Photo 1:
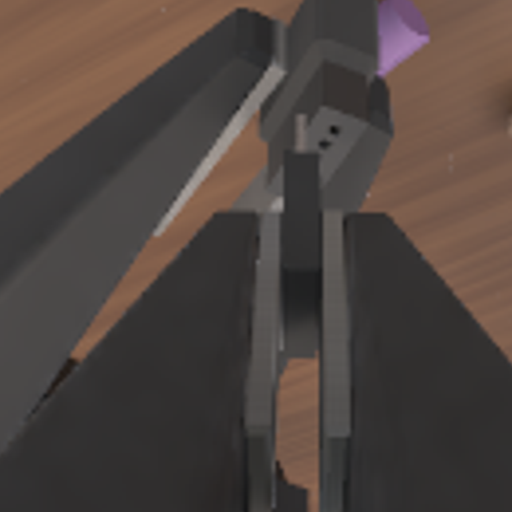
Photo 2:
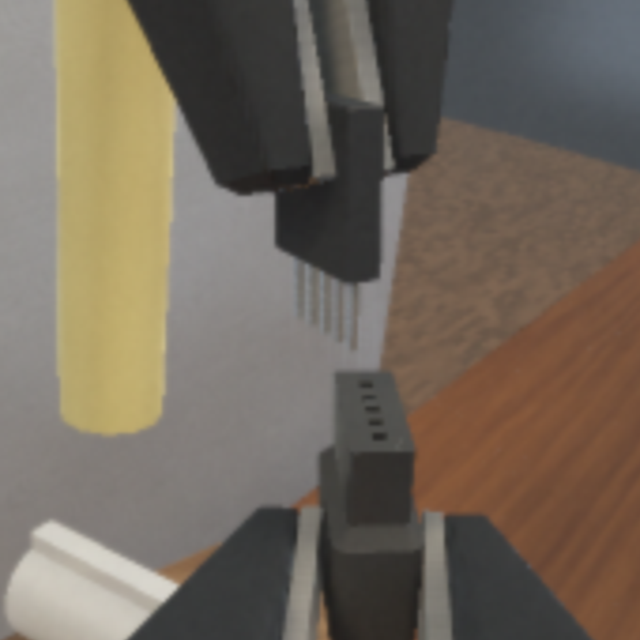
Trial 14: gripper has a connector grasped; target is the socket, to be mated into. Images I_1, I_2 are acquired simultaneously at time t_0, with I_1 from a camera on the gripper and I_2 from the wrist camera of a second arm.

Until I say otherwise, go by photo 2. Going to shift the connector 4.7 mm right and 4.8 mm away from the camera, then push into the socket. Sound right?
Not yet. That move goes the wrong way. Swing the connector's rear end 4° towards the camera, pivoting on its tip. Twist it 25° clockwise, as seen from its rear end. Shift the connector 4.7 mm right and 4.8 mm towards the camera. Then slide it straight in.
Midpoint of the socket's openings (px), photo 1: (315, 158)
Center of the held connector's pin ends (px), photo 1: (301, 153)
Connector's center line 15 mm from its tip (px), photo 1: (301, 254)
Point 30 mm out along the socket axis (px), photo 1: (306, 375)
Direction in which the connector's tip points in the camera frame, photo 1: [0.06, -0.77, 0.64]
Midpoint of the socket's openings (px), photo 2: (372, 408)
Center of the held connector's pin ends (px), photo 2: (324, 332)
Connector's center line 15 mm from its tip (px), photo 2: (325, 181)
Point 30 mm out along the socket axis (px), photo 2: (382, 96)
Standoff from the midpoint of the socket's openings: 5.6 mm
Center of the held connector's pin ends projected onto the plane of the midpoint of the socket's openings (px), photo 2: (324, 383)
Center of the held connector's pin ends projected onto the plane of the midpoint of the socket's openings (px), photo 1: (302, 117)
